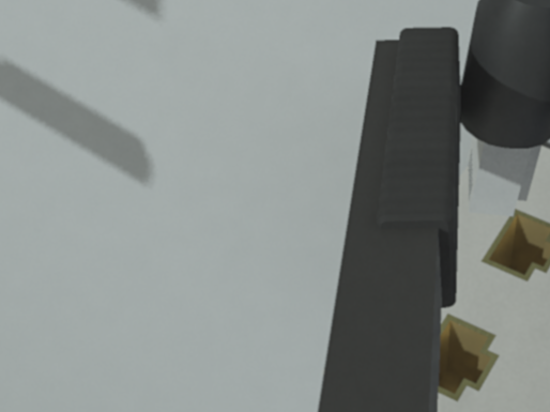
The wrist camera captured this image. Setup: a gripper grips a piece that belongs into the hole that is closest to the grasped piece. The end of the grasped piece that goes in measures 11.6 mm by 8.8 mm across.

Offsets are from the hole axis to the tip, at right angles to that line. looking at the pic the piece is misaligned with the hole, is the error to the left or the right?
to the right
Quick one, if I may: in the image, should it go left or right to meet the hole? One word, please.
left
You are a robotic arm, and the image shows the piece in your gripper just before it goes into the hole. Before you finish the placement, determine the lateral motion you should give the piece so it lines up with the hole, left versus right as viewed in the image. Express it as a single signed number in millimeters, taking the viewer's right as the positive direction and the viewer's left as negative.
-3 mm
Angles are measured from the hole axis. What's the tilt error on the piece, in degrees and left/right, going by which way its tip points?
5° left
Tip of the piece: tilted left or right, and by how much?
Left by 5°
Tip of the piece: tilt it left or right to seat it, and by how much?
Right by 5°
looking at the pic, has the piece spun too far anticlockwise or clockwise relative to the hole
anticlockwise
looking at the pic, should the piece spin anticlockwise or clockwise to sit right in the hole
clockwise
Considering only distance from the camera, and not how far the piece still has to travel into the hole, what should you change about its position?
Move it closer to the camera
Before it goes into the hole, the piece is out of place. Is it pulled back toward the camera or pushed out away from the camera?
Pushed out
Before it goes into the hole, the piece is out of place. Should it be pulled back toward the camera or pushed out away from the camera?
Pulled back
